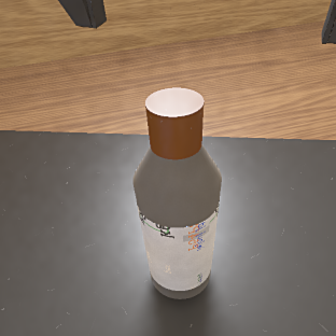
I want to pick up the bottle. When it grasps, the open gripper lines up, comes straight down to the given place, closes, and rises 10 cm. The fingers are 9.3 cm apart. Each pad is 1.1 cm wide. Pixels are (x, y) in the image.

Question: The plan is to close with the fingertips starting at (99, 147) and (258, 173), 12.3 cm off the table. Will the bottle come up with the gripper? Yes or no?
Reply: Yes
